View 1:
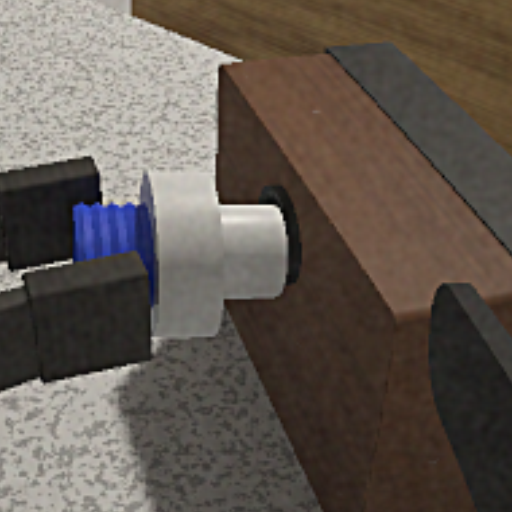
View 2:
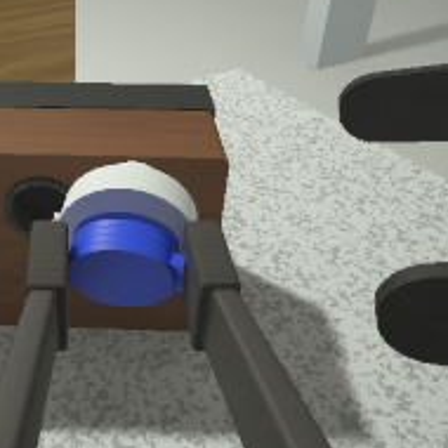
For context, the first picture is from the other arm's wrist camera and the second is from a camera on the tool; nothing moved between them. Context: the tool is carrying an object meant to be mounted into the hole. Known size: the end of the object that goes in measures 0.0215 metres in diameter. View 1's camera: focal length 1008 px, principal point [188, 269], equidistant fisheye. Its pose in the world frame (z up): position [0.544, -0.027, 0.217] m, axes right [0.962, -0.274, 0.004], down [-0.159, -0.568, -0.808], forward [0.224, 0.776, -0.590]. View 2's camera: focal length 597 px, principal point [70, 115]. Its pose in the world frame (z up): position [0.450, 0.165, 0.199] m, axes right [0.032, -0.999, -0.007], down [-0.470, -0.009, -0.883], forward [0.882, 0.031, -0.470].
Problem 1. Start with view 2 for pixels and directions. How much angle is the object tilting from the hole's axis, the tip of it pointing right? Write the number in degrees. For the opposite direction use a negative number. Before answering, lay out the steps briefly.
Tip at [133, 188]
30 mm back along its center line: [125, 242]
If it were straight, that would be at [137, 248]
The difference has a component of 12.9 px left
At about 3.45 px/mm, that's 12.9 / 3.45 = 3.7 mm
Its rear end leans asin(3.7 / 30) = 7° that way, so its tip points right
Final answer: +7

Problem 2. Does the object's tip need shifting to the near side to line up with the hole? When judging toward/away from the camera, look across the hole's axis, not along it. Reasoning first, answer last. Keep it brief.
View 2: tip at [133, 188], hole at [40, 211]
View 1: tip at [276, 251], hole at [273, 236]
Let g be the gap along the axis, d the offset away from view 2's camera, and s the offset to the right in view 2
s ≈ 32.2 mm
In view 2 it looks -12.1 mm out along the axis: 0.61 g + 0.79 d - 0.09 s = -12.1
In view 1 it looks -0.2 mm out along the axis: 0.96 g + 0.18 d - 0.23 s = -0.2
Solving: g = 11.3 mm, d = -20.4 mm
Final answer: no

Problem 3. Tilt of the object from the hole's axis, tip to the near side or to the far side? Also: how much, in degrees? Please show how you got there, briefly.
If it were straight, the object would be seen about 35° from end-on
It's seen about 31° from end-on
Its rear end leans 35 - 31 = 4° to the near side, so its tip points to the far side
Final answer: 4° to the far side
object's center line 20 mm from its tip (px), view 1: [190, 253]
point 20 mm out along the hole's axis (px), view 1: [202, 246]
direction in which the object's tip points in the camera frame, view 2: [0.17, -0.41, 0.90]
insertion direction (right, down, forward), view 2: [0.05, -0.47, 0.88]
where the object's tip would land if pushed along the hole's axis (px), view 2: [132, 169]
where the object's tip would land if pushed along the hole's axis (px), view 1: [323, 243]

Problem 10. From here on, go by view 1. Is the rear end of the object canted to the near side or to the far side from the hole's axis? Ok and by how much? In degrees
4° to the far side

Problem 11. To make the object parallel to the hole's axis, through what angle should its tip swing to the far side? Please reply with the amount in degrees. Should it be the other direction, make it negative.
+4
